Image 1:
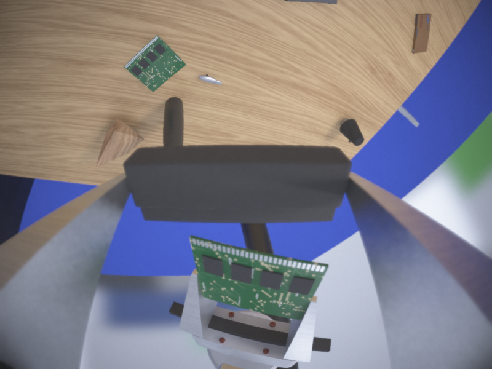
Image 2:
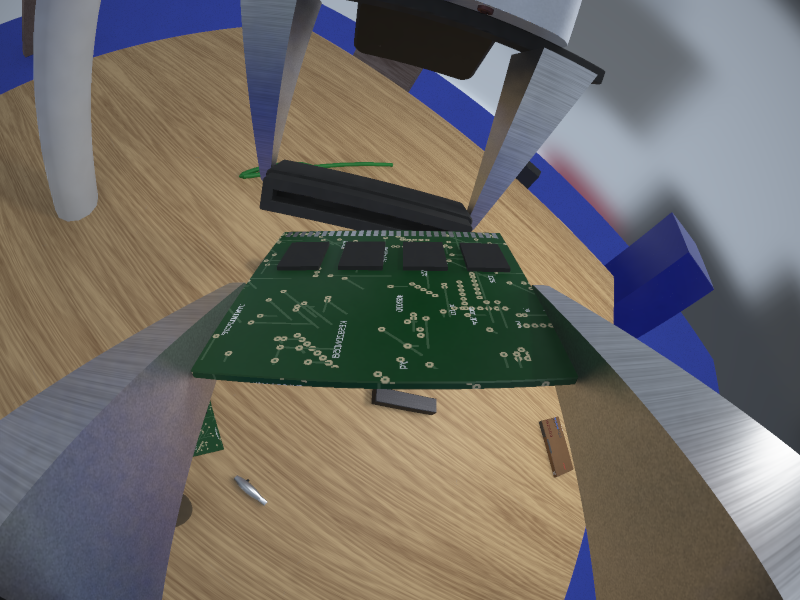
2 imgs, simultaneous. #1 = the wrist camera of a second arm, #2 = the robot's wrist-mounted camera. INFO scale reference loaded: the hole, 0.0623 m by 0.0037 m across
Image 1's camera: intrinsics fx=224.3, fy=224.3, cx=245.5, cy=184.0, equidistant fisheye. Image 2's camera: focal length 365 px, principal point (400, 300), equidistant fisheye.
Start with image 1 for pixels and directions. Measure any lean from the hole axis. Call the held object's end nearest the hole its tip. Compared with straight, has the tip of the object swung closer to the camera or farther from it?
closer
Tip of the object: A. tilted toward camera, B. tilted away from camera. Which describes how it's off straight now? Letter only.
A
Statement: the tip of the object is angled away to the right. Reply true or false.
true
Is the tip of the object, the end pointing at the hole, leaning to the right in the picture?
Yes
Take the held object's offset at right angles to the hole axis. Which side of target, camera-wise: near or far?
Near.
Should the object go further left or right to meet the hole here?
left
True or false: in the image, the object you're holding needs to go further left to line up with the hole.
True
